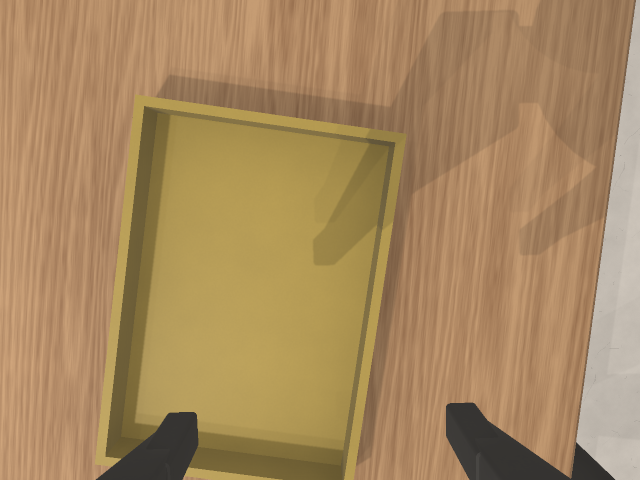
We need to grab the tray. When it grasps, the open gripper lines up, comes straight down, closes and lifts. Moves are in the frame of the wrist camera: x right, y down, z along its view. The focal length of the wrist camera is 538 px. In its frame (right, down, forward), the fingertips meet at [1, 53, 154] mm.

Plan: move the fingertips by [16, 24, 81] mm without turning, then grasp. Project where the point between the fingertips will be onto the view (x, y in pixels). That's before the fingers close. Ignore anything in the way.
[357, 417]

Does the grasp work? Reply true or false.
true

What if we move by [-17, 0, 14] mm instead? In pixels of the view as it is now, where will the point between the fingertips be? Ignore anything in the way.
[267, 409]

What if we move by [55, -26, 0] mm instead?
[515, 335]

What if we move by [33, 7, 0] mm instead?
[437, 450]
